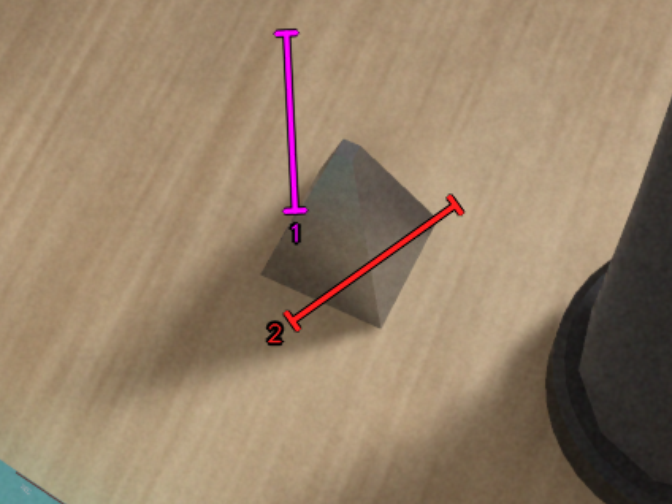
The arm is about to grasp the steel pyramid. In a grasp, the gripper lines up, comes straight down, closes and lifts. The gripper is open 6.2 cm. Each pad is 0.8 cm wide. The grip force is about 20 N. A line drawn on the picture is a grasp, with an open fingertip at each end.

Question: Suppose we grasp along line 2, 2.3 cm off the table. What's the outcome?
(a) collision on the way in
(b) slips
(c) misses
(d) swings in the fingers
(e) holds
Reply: b
